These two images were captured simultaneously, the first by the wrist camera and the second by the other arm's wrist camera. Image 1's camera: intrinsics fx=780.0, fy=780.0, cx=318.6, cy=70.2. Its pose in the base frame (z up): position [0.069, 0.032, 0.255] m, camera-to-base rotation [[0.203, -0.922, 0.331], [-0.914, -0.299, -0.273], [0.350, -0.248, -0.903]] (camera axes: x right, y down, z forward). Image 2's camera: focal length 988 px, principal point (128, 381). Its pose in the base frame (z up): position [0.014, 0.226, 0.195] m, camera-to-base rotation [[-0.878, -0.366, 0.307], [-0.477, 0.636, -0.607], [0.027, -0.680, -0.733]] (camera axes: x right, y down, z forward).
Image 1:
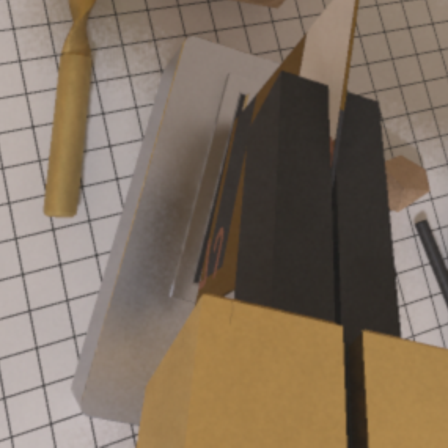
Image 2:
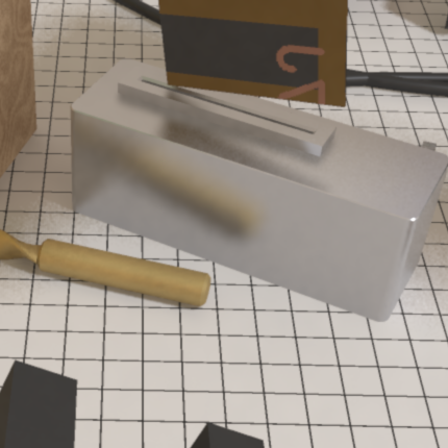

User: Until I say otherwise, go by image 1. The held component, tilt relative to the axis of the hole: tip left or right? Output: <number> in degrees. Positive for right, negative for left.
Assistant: -2

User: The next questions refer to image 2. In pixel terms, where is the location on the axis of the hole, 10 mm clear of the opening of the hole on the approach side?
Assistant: (228, 72)

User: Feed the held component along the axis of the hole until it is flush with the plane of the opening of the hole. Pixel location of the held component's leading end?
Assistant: (250, 113)

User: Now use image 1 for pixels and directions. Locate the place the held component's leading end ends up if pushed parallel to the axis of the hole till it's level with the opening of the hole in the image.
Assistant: (211, 213)

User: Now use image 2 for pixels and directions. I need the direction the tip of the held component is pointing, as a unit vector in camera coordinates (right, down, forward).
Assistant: [0.13, 0.73, 0.67]

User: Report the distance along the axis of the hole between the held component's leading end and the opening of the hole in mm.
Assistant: 5.8 mm

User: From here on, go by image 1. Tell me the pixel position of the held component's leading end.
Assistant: (216, 211)

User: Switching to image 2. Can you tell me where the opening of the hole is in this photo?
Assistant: (224, 104)

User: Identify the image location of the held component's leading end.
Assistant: (253, 95)

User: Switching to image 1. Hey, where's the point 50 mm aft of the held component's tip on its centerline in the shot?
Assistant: (278, 152)

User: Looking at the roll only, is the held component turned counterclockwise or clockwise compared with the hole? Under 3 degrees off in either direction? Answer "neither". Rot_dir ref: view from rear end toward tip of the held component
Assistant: neither

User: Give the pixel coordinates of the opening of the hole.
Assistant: (221, 184)

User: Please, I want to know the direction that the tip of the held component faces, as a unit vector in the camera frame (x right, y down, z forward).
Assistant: [-0.38, 0.41, 0.83]

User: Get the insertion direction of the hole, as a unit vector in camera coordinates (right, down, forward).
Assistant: [-0.35, 0.25, 0.90]

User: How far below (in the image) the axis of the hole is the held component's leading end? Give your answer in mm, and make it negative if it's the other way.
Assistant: 8.1

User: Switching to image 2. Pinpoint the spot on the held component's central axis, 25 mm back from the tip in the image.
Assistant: (248, 8)

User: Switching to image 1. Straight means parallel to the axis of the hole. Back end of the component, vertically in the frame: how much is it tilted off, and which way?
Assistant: 10°, up

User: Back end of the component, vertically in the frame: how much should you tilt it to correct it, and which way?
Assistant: 10°, down

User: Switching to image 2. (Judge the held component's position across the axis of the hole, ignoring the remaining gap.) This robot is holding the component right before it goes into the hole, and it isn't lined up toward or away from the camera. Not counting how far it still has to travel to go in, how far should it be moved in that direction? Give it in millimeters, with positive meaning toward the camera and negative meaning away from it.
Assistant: -3.6 mm

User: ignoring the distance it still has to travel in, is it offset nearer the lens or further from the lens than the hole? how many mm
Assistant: nearer the lens, 3.6 mm
